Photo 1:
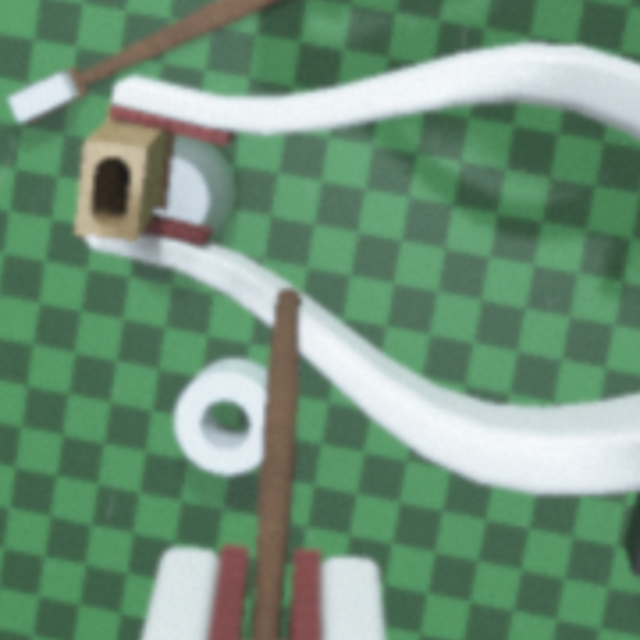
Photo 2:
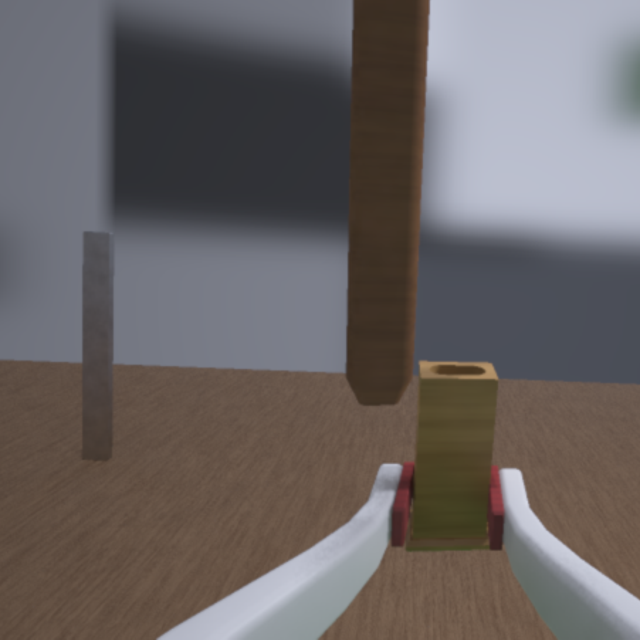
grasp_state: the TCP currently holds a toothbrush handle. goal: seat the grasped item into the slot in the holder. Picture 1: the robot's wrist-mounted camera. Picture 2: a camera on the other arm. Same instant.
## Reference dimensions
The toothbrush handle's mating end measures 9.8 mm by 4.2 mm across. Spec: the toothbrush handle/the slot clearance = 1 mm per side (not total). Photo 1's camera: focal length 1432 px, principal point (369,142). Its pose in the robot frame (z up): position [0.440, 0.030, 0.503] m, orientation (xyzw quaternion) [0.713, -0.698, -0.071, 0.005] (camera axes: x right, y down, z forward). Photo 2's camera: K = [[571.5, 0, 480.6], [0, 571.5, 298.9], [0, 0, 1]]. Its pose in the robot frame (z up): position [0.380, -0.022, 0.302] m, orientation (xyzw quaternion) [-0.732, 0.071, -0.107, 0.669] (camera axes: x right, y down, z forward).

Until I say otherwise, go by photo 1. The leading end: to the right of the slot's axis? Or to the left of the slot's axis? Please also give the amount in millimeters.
right, 29 mm
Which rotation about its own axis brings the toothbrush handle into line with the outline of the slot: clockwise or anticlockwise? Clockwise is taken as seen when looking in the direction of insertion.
clockwise
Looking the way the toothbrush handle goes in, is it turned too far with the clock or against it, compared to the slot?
Against it
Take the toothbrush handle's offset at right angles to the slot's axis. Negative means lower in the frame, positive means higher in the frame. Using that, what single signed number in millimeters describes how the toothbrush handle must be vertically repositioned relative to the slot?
+19 mm
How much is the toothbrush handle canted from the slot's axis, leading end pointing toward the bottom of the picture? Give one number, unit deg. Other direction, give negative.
0
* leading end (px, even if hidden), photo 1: (288,311)
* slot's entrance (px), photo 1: (110,191)
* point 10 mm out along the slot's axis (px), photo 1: (101,202)
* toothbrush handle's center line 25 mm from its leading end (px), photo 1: (285,355)
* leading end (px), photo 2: (378,402)
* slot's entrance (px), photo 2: (457,370)
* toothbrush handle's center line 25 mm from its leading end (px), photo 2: (384,235)
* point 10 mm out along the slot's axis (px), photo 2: (460,323)
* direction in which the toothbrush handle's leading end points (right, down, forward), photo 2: [-0.07, 0.97, 0.22]
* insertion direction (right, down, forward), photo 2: [-0.07, 0.97, 0.22]
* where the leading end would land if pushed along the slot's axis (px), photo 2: (377,437)
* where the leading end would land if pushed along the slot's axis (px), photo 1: (288,302)
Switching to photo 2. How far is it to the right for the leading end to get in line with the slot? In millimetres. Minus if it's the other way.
13
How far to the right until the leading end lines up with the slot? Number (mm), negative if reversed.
13
